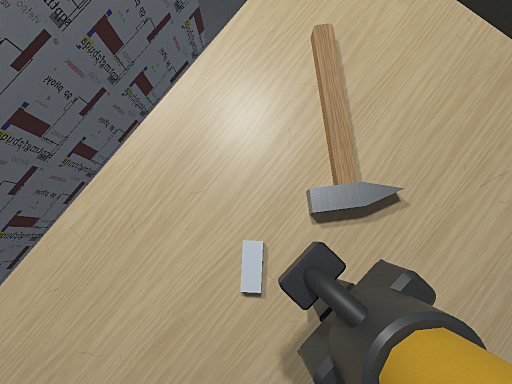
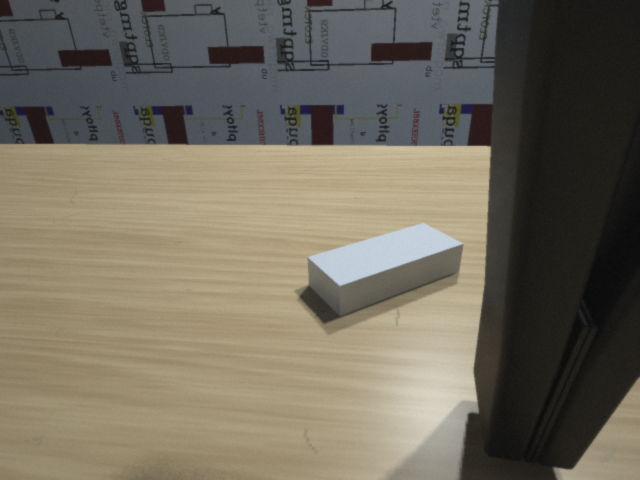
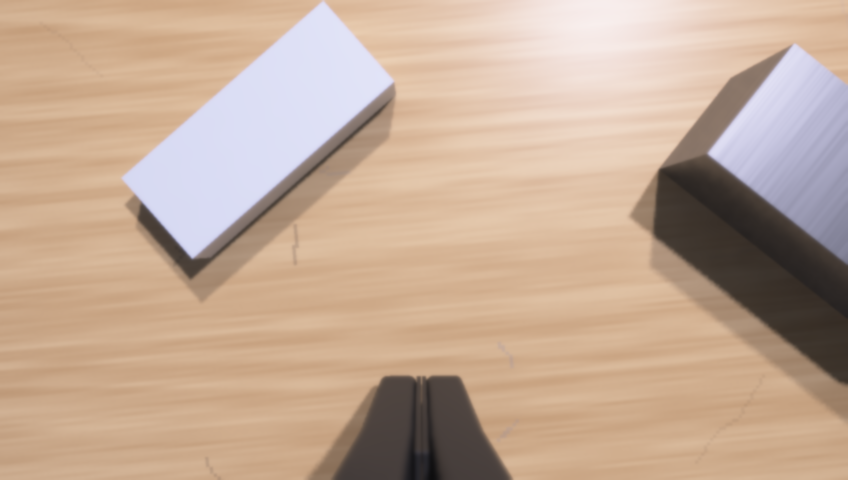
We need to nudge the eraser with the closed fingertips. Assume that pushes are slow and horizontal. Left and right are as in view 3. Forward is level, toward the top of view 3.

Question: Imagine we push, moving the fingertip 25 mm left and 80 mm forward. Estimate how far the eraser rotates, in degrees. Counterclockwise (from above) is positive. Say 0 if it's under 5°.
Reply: 47
